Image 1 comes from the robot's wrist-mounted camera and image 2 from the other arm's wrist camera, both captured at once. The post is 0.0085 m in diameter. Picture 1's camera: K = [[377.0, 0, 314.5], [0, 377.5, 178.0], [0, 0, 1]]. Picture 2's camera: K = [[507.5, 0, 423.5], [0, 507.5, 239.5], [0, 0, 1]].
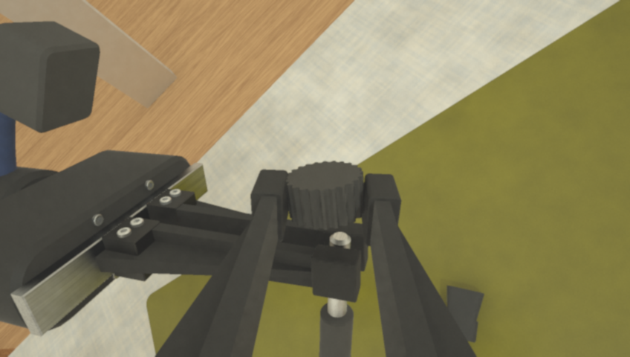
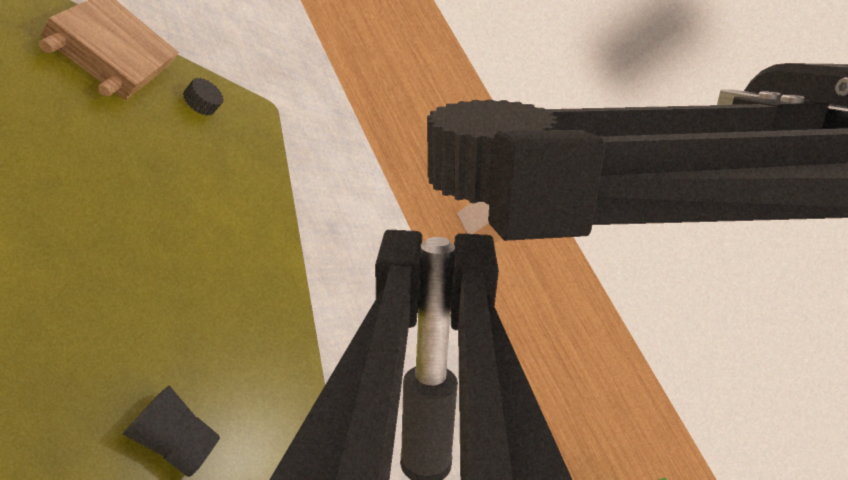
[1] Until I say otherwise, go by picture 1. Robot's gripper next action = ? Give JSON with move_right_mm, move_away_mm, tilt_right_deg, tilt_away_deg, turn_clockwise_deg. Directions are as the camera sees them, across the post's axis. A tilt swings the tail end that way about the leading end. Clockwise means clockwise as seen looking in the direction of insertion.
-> {"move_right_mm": 5.4, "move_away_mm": 9.5, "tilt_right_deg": 7, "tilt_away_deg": -4, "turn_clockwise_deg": 0}
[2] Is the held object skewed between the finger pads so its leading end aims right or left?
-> Right
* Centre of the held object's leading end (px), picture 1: (327, 210)
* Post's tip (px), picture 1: (340, 236)
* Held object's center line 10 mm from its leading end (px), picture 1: (324, 185)
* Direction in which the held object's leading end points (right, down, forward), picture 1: [0.10, 0.92, 0.37]
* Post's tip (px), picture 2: (438, 241)
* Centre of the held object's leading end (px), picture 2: (488, 177)
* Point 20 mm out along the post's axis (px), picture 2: (442, 161)
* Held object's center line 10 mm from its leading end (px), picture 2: (490, 134)
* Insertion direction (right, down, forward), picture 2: [-0.04, 0.92, 0.39]
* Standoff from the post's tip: 17.7 mm
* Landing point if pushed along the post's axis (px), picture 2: (481, 248)
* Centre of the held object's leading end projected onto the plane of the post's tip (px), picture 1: (326, 250)
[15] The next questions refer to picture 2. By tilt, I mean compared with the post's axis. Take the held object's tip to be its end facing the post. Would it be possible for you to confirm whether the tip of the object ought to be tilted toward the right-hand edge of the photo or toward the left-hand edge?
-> It ought to be tilted toward the left-hand edge.
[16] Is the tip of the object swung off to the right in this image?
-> Yes.
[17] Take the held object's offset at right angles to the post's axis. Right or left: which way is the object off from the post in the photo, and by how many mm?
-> Right, 10.6 mm
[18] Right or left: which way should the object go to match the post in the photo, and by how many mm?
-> Left, 10.6 mm
